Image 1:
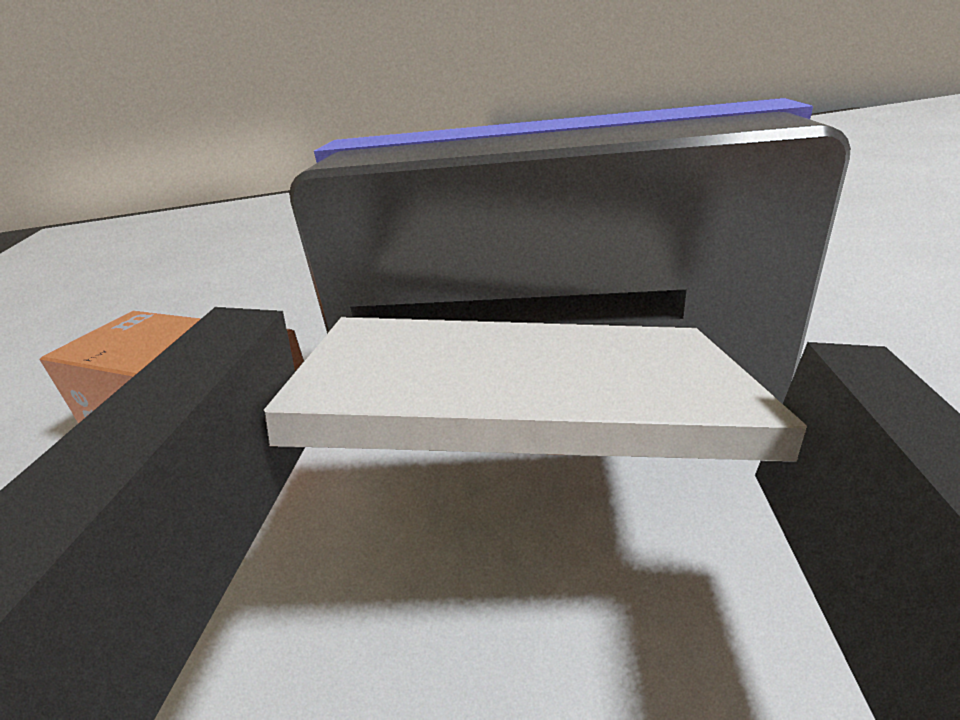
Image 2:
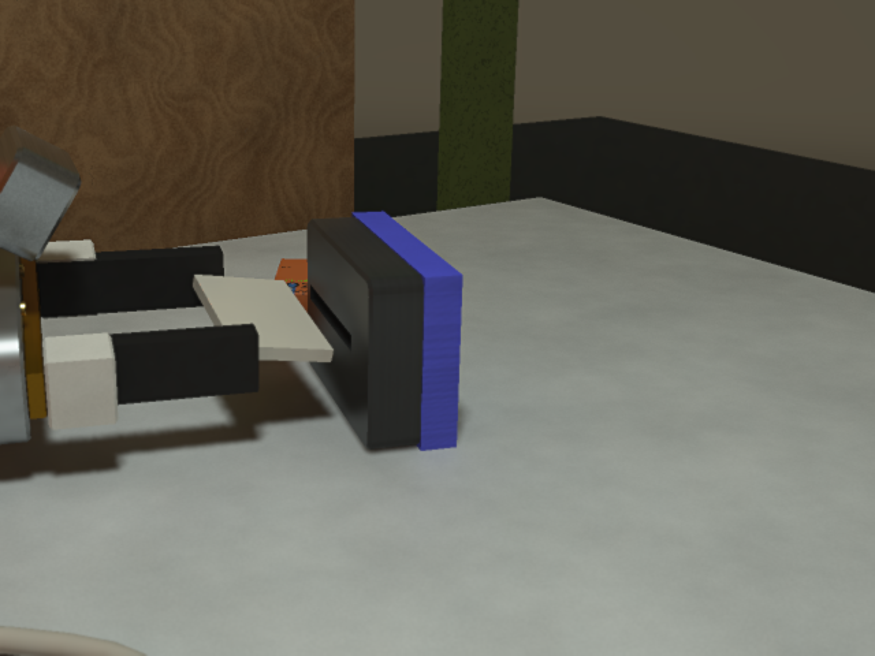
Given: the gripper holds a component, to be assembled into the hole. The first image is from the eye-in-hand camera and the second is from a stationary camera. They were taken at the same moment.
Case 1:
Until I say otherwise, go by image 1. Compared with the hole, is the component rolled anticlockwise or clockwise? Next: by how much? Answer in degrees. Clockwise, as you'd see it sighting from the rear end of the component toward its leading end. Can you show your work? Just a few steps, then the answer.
Across its leading end, its midline runs from (342, 330) to (693, 340)
Matched to the hole, that would run from (345, 349) to (696, 321)
So it's rolled about 7° clockwise
Answer: clockwise, 7°
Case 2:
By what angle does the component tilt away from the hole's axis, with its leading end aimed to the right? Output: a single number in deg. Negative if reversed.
-4
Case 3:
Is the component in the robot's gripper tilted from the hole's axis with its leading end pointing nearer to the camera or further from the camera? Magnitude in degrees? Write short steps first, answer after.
If it were straight, the component would be seen about 29° from end-on
It's seen about 20° from end-on
Its rear end leans 29 - 20 = 9° nearer to the camera, so its leading end points further from the camera
Answer: further, 9°
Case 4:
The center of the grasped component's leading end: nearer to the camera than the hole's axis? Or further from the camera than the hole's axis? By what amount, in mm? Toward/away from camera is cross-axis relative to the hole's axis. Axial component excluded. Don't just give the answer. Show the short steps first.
Image 1: leading end at (518, 335), hole at (512, 312)
Image 2: leading end at (306, 319), hole at (329, 315)
Let g be the gap along the axis, d the offset away from image 1's camera, and s the offset to the right in image 1
s ≈ 1.4 mm
In image 1 it looks 4.2 mm out along the axis: 0.45 g + 0.9 d - 0.01 s = 4.2
In image 2 it looks 9.0 mm out along the axis: 0.97 g + 0.1 d - 0.2 s = 9.0
Solving: g = 9.6 mm, d = -0.1 mm
Answer: nearer, 0.1 mm
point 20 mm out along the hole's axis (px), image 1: (508, 365)
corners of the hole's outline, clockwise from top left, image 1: (349, 306), (686, 289), (683, 319), (356, 333)
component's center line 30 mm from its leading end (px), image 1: (530, 409)
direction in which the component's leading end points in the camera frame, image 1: [0.01, -0.38, 0.93]
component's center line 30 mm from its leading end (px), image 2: (231, 315)
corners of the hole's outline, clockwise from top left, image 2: (310, 284), (351, 335), (351, 351), (310, 299)
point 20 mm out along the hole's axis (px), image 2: (278, 319)
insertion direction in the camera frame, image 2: [0.95, -0.08, 0.31]
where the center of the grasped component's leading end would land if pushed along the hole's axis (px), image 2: (330, 317)
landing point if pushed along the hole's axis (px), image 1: (519, 312)
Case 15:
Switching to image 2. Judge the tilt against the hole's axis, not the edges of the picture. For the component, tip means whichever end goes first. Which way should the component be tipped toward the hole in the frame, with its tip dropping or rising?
rising
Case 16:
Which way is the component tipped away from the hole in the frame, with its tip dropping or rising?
dropping
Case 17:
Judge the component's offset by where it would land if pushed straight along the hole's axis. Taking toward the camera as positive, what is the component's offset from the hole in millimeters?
1.2 mm
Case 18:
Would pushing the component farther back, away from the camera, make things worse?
No
